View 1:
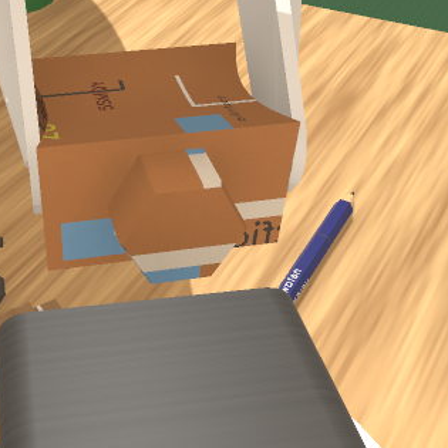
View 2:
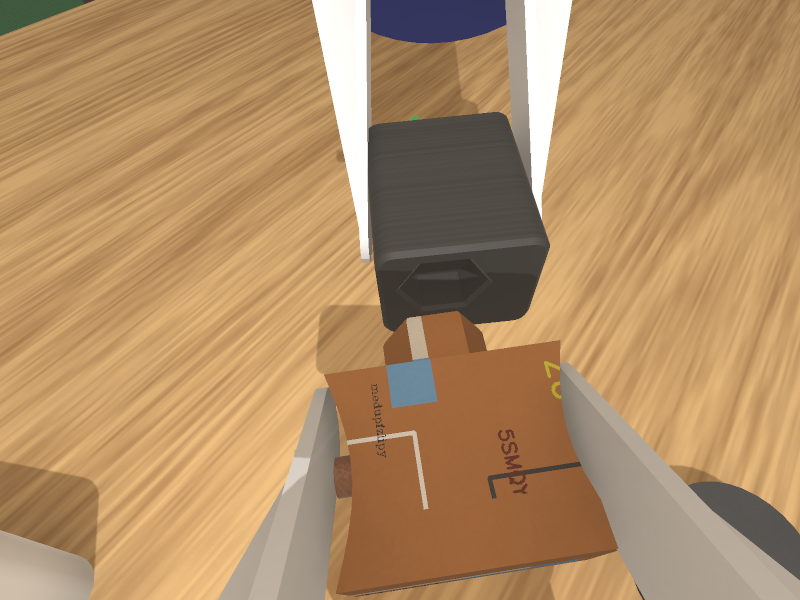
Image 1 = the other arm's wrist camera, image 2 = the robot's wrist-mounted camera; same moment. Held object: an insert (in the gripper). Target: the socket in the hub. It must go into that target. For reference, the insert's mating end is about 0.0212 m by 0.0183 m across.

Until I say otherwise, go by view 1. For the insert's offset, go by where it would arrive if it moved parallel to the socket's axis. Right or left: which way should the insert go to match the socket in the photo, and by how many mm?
Left, 7.9 mm

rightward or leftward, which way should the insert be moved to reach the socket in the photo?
leftward

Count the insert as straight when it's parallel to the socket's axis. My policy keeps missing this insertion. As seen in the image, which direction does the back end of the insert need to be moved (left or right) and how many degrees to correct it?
Right, 2 degrees

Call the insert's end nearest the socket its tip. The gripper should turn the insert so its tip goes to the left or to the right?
So the tip goes to the left.

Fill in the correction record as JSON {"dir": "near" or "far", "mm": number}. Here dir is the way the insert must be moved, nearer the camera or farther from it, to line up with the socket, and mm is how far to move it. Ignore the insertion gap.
{"dir": "far", "mm": 7.5}

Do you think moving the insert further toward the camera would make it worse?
Yes

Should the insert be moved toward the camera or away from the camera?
away from the camera
